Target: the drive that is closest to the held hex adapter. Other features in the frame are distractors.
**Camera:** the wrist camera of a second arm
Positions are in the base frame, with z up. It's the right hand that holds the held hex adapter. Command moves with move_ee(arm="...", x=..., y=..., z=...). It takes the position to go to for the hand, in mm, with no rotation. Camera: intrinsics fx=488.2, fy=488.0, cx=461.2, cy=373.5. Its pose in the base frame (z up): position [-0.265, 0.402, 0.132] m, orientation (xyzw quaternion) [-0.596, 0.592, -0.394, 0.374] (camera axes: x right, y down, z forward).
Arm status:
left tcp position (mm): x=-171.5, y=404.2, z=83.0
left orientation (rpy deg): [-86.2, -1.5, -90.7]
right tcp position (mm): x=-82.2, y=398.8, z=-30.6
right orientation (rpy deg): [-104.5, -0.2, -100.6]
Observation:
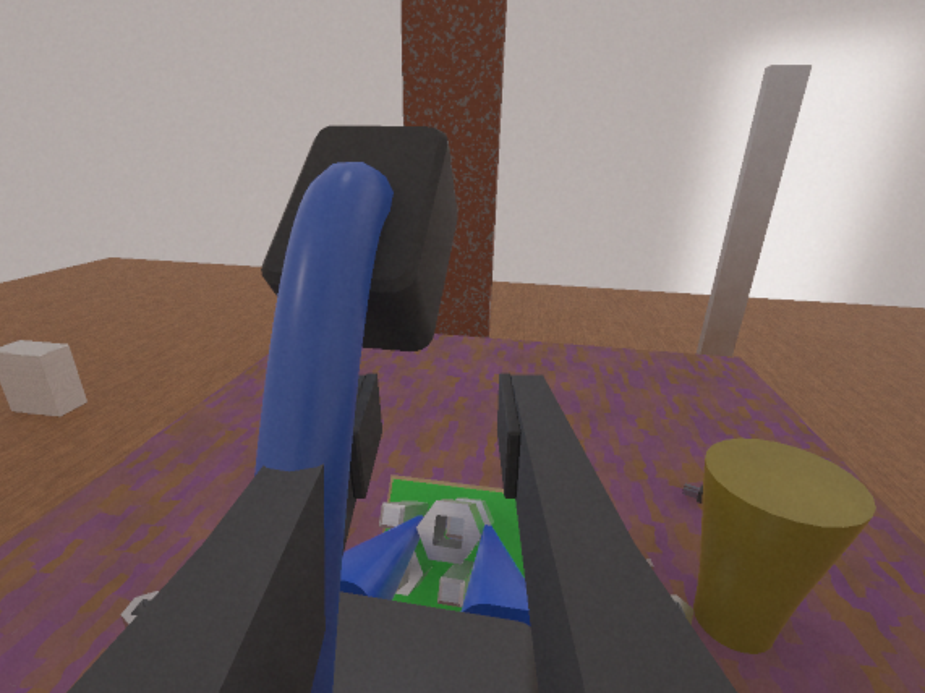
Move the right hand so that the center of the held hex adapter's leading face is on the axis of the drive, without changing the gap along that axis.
move_ee(arm="right", x=-82.2, y=398.9, z=-30.6)
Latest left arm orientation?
[-86.2, -1.5, -90.7]
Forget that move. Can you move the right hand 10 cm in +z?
move_ee(arm="right", x=-82.2, y=398.8, z=69.4)
